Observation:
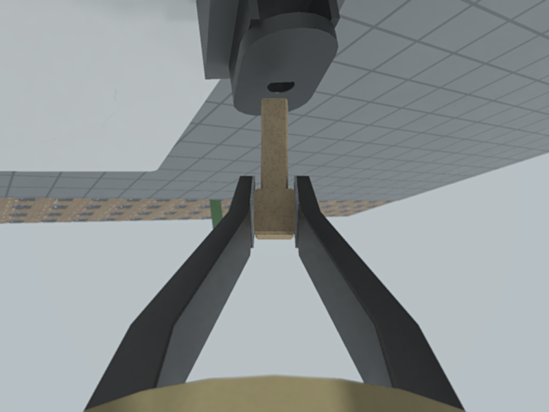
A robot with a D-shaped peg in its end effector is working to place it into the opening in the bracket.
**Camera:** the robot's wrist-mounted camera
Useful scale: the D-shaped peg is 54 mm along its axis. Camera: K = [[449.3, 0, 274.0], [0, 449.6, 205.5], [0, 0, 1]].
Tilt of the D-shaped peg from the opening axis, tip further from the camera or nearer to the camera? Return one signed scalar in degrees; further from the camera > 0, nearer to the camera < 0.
2

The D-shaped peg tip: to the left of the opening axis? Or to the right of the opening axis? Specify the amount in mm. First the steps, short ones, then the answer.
Tip at [274, 101], opening at [280, 86]
Gap along the axis ≈ 8.6 mm
Pushed straight in, it lands at [271, 81]
Its miss has a component of 8.5 px to the left
Scale that way ≈ 2.48 px/mm
Offset = 8.5 / 2.48 = 3.4 mm
=> 3.4 mm left

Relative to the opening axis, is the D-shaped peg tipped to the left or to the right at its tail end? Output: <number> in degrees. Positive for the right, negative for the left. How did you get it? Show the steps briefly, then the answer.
Tip at [274, 101]
50 mm back along its center line: [274, 226]
If it were straight, that would be at [293, 226]
The difference has a component of 18.3 px to the left
At about 2.7 px/mm, that's 18.3 / 2.7 = 6.8 mm
Its tail end leans asin(6.8 / 50) = 8° that way, so its tip points to the right
=> -8

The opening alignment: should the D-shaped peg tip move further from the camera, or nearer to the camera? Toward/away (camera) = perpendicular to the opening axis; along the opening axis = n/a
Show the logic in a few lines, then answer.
Tip at [274, 101], opening at [280, 86]
Gap along the axis ≈ 8.6 mm
Pushed straight in, it lands at [271, 81]
Its miss has a component of 6.5 px nearer to the camera
Scale that way ≈ 1.13 px/mm
Offset = 6.5 / 1.13 = 5.8 mm
=> Further

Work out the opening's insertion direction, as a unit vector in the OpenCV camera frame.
[-0.14, -0.97, 0.20]

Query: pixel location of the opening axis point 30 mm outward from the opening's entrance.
[291, 156]

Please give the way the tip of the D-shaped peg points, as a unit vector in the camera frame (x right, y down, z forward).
[0.00, -0.98, 0.22]
